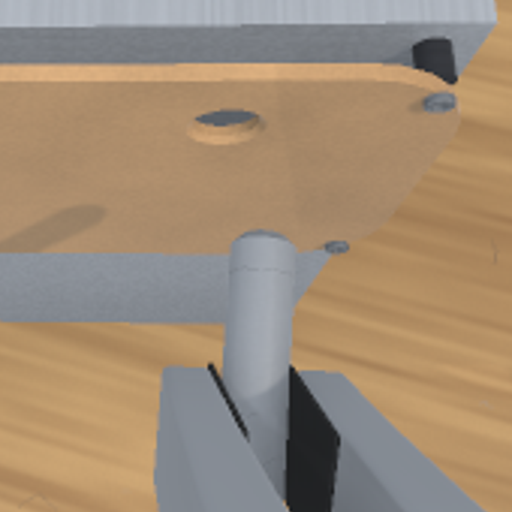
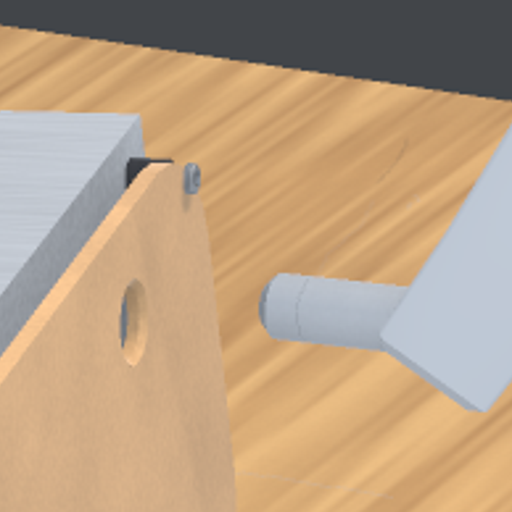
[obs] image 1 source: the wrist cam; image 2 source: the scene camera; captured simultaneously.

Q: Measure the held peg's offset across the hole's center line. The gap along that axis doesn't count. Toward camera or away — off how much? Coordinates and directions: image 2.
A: 3 mm away from the camera.
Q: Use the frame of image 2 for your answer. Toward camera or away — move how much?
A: 3 mm toward the camera.
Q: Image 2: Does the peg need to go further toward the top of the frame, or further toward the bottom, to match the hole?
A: Further toward the bottom
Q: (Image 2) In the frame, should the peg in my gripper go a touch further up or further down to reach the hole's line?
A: down
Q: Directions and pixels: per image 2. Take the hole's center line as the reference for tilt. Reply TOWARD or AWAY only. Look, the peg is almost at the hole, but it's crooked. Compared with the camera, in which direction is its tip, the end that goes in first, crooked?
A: AWAY
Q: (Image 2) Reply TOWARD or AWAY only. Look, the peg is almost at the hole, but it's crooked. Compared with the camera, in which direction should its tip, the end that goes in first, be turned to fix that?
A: TOWARD
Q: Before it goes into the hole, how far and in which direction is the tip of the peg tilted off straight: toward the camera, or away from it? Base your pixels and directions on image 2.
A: 5° away from the camera
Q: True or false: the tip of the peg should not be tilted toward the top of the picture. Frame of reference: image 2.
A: True
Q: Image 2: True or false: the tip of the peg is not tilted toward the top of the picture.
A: False
